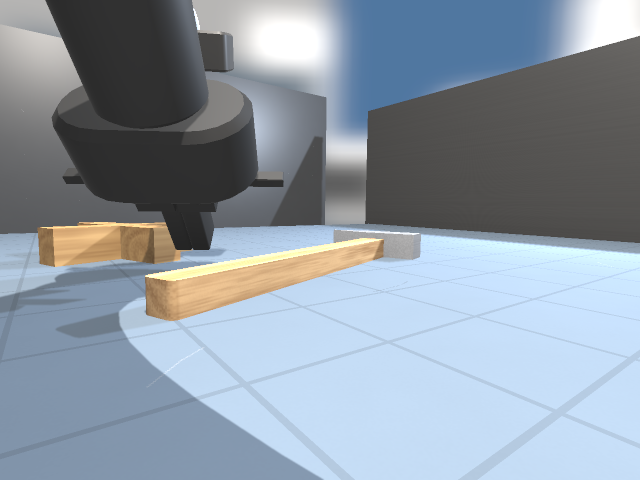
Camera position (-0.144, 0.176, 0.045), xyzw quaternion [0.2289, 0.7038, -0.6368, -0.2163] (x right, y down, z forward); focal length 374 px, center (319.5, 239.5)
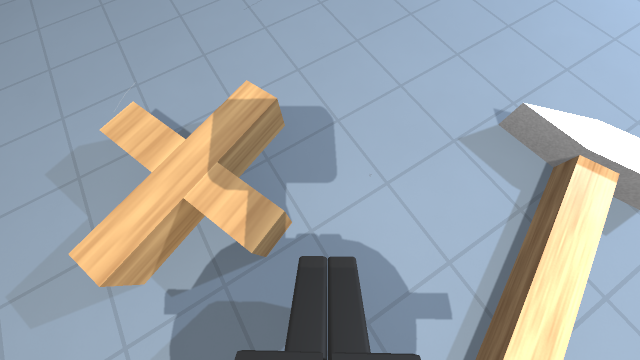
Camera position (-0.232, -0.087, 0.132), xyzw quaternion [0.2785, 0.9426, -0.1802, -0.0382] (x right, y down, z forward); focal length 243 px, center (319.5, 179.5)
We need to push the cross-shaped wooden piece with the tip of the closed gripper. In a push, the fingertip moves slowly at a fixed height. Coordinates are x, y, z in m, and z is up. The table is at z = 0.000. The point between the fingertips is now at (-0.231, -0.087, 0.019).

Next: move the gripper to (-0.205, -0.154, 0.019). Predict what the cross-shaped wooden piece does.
It slides along with almost no turn.

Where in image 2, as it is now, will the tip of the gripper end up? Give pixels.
(209, 184)

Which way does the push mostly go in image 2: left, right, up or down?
left
